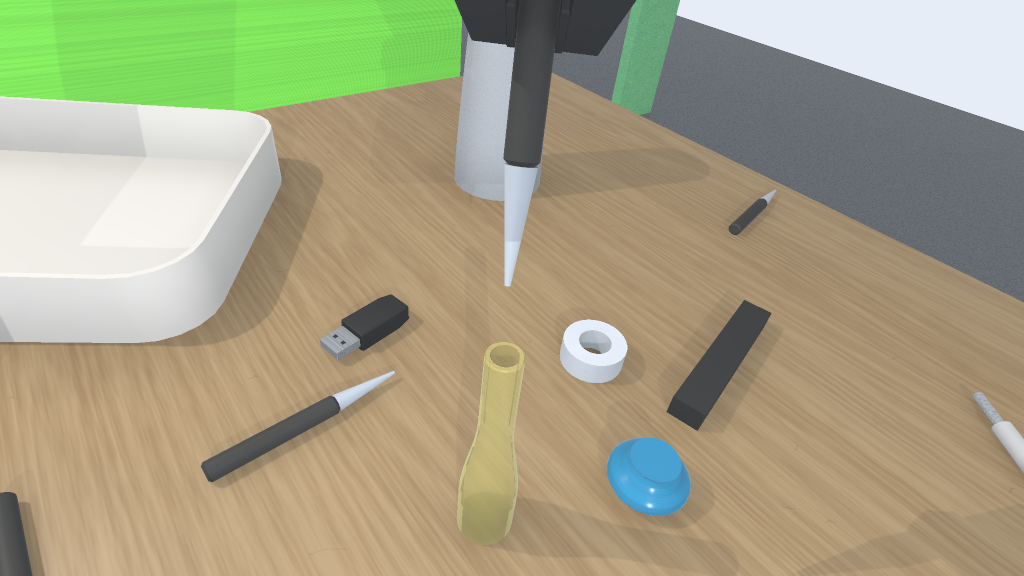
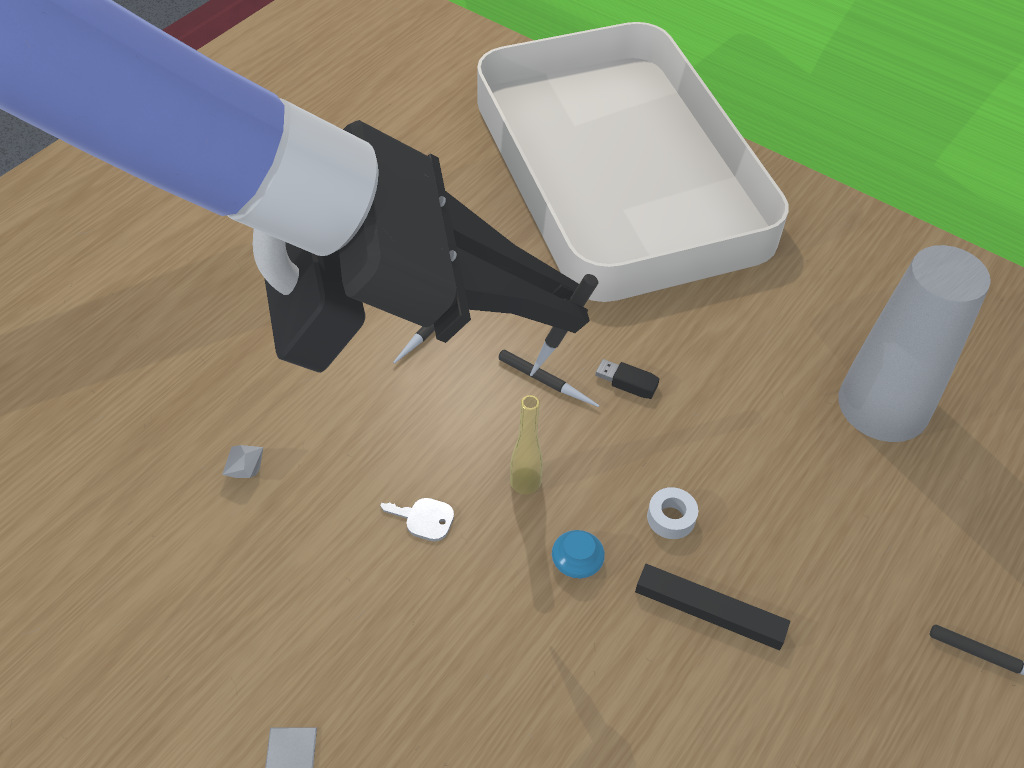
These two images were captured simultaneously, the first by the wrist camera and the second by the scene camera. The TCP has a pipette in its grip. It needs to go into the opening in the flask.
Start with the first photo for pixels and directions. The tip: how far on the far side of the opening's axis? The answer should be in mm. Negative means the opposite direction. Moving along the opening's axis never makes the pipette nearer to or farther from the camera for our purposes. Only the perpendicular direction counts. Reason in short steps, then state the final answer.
The first photo: tip at (507, 285), opening at (505, 355)
The second photo: tip at (531, 375), opening at (530, 402)
Let g be the gap along the axis, d the offset away from the first photo's camera, and s the offset to the right in the first photo
s ≈ -1.5 mm
In the first photo it looks 15.4 mm out along the axis: 0.68 g + 0.73 d + 0.01 s = 15.4
In the second photo it looks -0.3 mm across the axis (right is positive): 0.97 d + 0.23 s = -0.3
Solving: g = 22.6 mm, d = 0.0 mm
Final answer: 0.0

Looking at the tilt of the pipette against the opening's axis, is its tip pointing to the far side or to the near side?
Near side

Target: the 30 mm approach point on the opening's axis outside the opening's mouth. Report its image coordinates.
(517, 259)

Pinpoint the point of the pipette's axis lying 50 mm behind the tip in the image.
(535, 40)

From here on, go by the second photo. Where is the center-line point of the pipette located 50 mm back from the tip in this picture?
(570, 312)

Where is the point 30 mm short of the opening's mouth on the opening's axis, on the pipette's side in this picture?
(532, 368)

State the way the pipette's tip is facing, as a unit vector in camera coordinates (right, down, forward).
[-0.38, 0.61, 0.70]

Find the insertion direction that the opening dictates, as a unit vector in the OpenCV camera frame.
[-0.02, 0.60, 0.80]

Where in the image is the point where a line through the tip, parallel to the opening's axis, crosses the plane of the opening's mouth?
(529, 400)

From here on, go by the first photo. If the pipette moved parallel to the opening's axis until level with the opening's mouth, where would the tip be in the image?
(499, 355)

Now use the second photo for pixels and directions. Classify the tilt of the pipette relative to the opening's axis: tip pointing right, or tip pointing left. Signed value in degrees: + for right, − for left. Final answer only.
-21

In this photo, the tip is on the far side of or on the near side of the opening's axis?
Far side

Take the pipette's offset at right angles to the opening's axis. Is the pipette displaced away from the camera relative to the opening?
Yes
